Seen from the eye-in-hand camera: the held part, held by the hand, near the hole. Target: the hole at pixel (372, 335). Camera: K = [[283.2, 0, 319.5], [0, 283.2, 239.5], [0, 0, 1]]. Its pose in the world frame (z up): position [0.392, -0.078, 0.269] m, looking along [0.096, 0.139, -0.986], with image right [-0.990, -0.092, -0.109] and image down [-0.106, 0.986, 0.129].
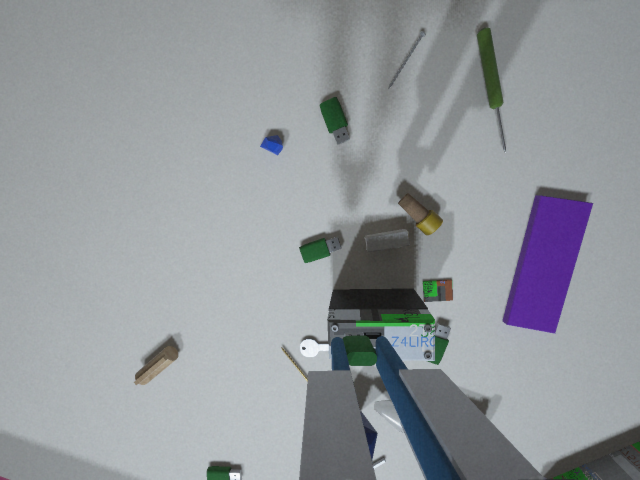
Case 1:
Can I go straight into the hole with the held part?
Not yet. Swing the held part's rear end 7° to the left and 7° away from the viewer, pivoting on its tip. Move the held part 13.2 mm to the right and 7.2 mm away from the viewer. Then guide it straight in.
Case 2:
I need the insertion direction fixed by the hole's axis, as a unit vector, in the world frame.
[0.00, 0.00, -1.00]
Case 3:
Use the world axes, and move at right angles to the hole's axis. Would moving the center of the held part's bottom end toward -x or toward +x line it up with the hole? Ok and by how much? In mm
14.4 mm -x
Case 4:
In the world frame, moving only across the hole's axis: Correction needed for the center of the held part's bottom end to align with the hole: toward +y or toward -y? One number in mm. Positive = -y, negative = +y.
-4.4
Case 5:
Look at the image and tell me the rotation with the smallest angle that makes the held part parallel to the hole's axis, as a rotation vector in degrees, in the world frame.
[-8, 6, 0]
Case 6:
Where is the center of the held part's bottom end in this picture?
[353, 335]
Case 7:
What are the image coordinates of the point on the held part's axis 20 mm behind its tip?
[357, 346]
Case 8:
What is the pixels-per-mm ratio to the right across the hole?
1.4
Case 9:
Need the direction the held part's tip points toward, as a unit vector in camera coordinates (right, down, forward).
[0.00, 0.00, 1.00]
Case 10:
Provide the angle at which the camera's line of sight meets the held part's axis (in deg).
20
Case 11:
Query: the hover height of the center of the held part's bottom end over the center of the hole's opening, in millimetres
12.9
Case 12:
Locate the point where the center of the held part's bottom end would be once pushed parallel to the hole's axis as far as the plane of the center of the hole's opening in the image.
[353, 327]
